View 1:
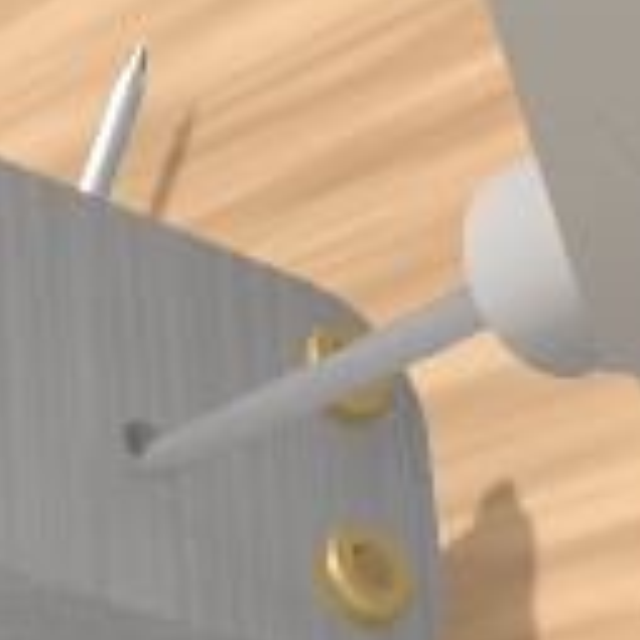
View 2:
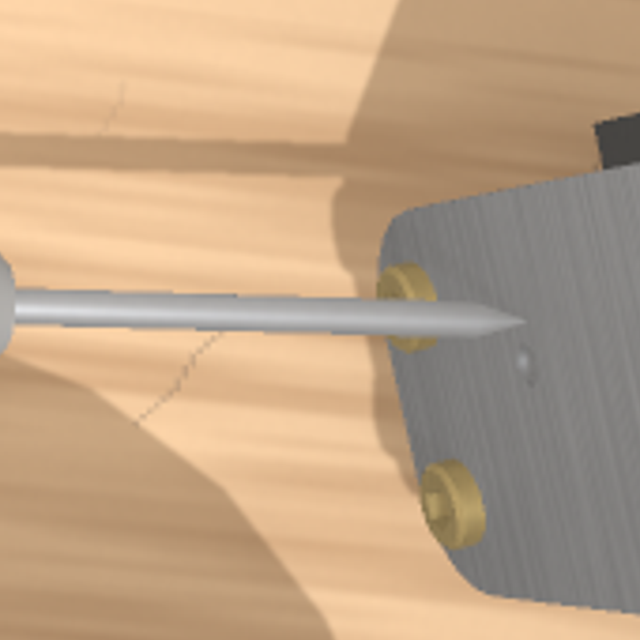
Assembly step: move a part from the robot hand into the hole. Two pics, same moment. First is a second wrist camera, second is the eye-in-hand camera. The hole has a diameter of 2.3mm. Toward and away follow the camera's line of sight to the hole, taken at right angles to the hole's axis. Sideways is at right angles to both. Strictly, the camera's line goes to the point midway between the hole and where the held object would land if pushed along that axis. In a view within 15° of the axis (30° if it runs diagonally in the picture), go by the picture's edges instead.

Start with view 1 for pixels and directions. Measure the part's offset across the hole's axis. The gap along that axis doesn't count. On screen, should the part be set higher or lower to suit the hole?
higher
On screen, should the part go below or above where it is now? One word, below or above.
above
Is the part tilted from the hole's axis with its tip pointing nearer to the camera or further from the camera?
Further
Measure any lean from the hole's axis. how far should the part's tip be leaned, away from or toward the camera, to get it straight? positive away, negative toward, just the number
-10.6°
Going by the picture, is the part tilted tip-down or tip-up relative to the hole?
tip-up
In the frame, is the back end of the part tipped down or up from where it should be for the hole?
down
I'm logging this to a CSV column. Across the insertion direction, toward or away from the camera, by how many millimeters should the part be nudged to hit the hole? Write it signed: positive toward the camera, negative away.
-3
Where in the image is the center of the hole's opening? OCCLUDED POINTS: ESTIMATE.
[144, 442]
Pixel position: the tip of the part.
[129, 476]
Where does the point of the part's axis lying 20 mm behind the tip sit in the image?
[392, 347]
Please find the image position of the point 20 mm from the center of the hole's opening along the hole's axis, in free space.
[401, 208]
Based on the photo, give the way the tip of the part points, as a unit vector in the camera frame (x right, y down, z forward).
[-0.67, 0.13, 0.73]
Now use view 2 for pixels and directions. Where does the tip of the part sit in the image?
[524, 321]
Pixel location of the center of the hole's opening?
[527, 364]
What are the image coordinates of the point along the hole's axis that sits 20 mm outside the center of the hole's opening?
[175, 448]
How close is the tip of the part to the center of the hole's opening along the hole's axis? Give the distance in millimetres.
0 mm
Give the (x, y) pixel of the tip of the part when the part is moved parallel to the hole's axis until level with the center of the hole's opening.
[527, 320]
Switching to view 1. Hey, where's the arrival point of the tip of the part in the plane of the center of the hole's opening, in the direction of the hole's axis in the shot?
[127, 478]
